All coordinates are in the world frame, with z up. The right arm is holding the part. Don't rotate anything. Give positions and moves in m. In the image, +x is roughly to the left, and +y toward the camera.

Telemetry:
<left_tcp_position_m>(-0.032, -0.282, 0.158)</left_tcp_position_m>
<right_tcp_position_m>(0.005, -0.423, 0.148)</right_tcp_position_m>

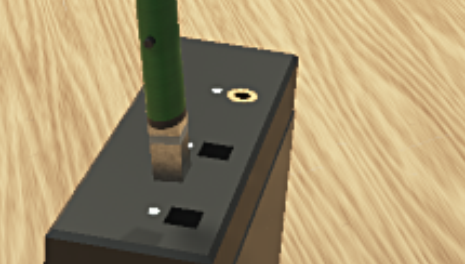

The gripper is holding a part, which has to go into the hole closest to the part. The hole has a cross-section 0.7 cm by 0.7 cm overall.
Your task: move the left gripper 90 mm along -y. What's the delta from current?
(0.000, -0.090, 0.000)
